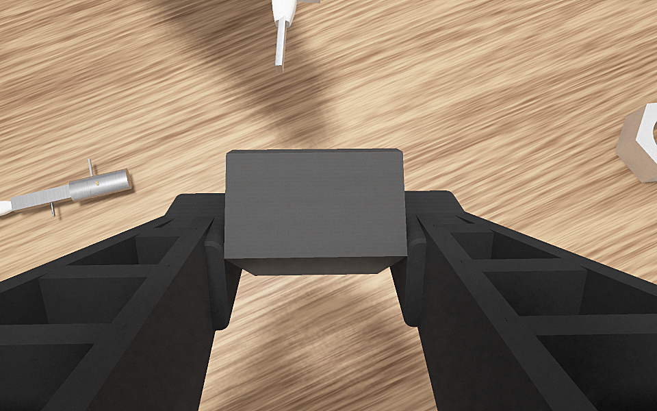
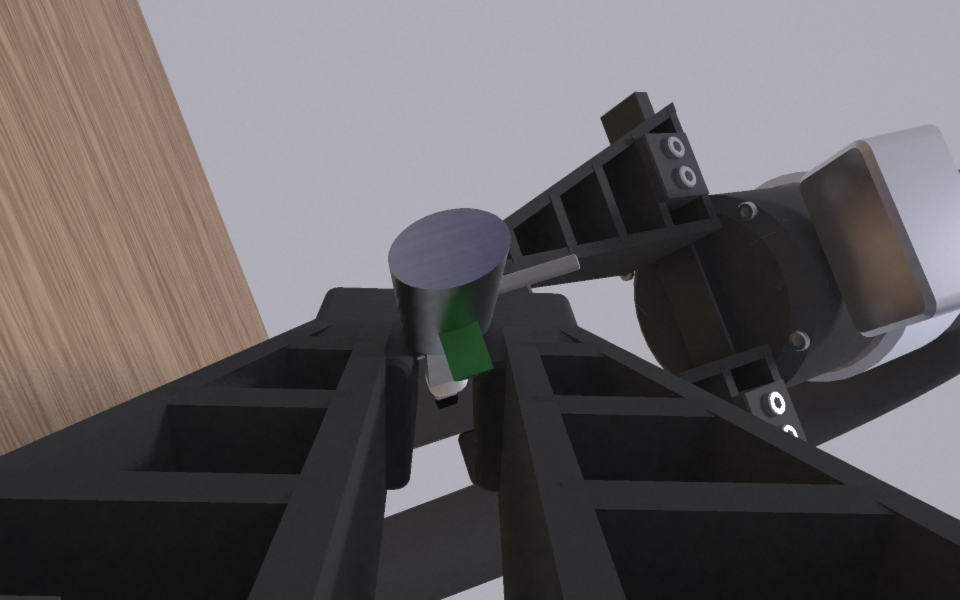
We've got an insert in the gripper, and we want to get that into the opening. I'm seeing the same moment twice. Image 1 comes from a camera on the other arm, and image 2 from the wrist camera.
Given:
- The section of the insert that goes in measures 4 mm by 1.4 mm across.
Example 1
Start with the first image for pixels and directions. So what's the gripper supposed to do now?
Swing the insert's rear end 4 degrees left, pivoting on its tip. Then slide it straight in.
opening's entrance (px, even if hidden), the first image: [279, 183]
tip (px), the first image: [279, 69]
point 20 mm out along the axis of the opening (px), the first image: [279, 81]
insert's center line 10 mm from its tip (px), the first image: [282, 21]
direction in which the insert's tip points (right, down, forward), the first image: [-0.06, 0.98, -0.16]
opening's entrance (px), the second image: [446, 401]
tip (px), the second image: [445, 393]
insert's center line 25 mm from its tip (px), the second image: [446, 363]
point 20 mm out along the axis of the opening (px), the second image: [447, 393]
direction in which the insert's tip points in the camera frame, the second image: [-0.05, 0.27, 0.96]
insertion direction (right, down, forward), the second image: [-0.04, 0.19, 0.98]
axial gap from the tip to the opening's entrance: 22.7 mm
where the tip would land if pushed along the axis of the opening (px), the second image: [445, 402]
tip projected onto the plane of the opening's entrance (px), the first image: [279, 183]

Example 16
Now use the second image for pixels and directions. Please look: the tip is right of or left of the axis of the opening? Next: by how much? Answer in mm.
left, 0.2 mm
